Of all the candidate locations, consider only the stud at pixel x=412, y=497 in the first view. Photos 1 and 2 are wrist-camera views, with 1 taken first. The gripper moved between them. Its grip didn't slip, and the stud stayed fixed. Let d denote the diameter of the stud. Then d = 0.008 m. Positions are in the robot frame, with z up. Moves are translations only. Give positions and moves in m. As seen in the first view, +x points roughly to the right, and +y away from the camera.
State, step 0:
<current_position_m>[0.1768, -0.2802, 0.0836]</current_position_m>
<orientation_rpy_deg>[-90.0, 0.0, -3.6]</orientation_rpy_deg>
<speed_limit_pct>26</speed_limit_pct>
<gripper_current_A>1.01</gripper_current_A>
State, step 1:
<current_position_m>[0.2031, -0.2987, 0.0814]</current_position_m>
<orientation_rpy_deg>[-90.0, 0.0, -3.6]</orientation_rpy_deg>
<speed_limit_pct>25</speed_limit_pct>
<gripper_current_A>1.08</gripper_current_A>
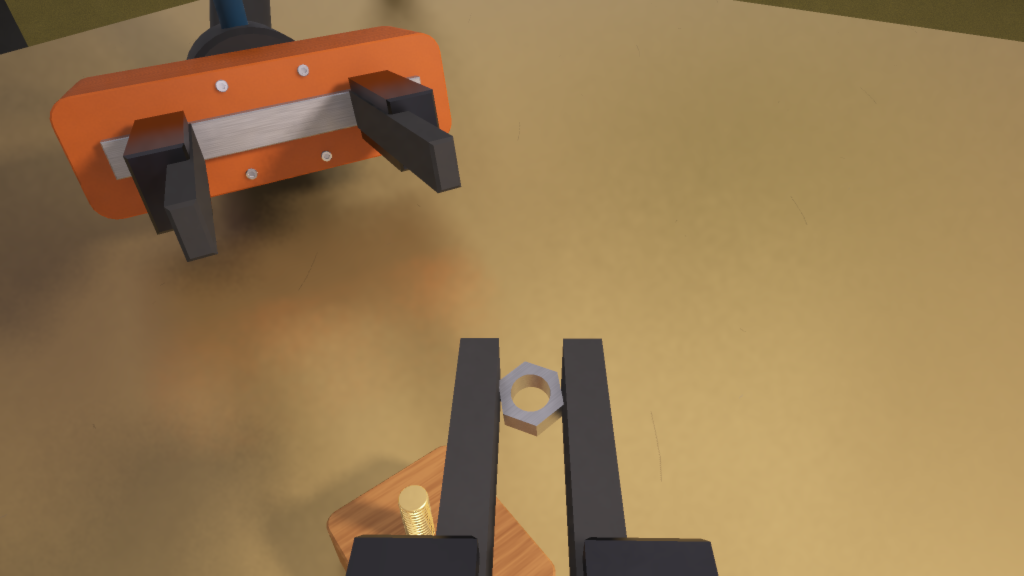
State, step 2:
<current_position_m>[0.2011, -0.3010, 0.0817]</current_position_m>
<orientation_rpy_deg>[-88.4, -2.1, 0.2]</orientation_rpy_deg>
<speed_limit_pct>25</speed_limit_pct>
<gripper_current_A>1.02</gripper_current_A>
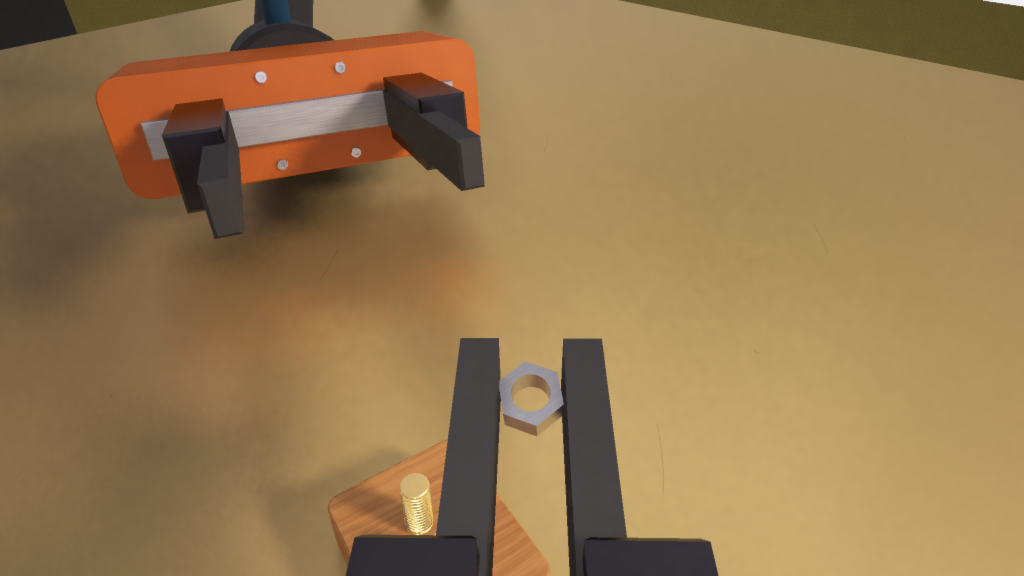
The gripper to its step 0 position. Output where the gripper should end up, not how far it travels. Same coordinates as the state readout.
[0.1768, -0.2802, 0.0836]
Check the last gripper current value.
1.02 A
